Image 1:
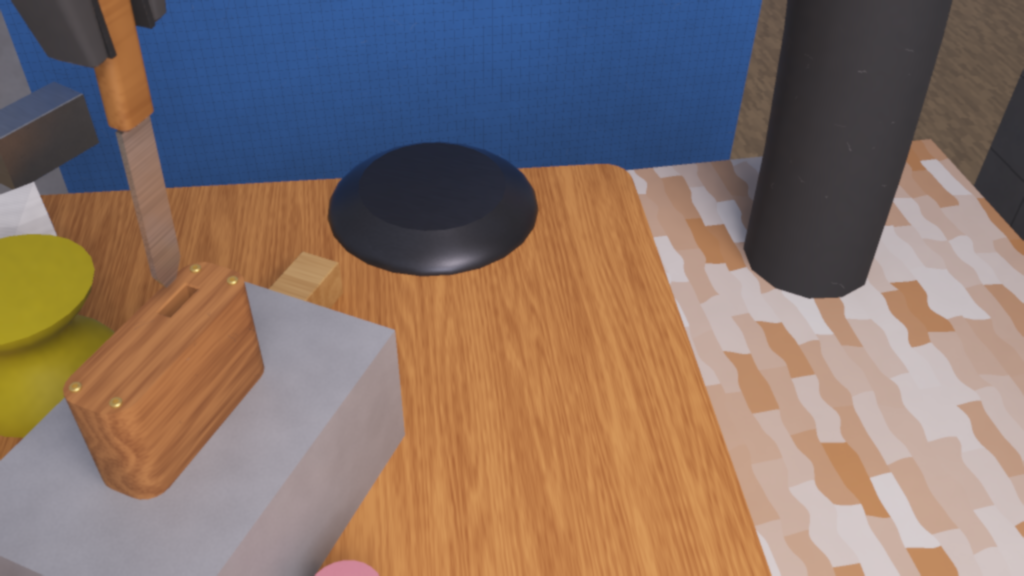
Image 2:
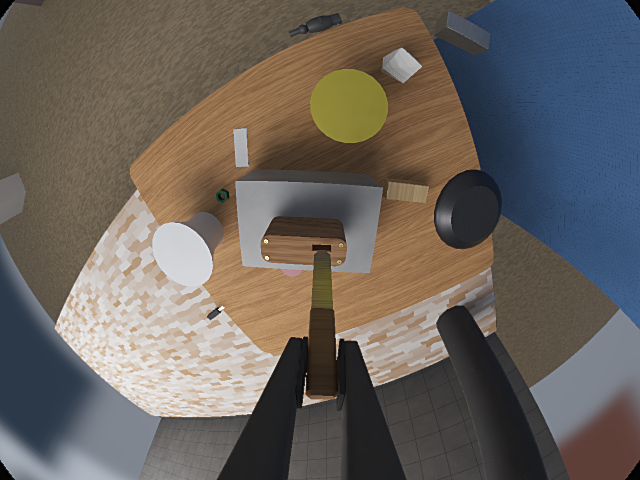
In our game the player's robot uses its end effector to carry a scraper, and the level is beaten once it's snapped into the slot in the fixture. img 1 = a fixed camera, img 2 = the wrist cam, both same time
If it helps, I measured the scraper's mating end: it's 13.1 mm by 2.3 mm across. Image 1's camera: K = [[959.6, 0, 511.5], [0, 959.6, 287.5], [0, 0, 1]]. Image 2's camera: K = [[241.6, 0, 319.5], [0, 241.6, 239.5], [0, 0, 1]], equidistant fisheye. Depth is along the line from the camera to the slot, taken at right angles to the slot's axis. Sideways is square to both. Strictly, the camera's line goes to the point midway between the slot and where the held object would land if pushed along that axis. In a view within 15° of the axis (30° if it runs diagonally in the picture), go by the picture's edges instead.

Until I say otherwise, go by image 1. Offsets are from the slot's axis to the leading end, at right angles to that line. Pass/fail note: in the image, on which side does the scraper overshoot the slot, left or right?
Left
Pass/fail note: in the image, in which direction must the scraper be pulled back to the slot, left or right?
Right
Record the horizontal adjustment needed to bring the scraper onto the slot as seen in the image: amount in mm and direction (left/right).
0.8 mm right
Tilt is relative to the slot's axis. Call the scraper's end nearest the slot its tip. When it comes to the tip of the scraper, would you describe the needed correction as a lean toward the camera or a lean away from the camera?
Toward
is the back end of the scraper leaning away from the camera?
no
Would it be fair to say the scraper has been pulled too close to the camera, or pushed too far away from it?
pushed
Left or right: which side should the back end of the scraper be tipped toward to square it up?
Left
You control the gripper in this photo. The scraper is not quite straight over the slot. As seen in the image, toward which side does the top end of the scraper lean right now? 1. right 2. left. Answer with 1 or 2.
1
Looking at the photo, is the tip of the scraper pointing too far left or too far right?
It's pointing too far left.
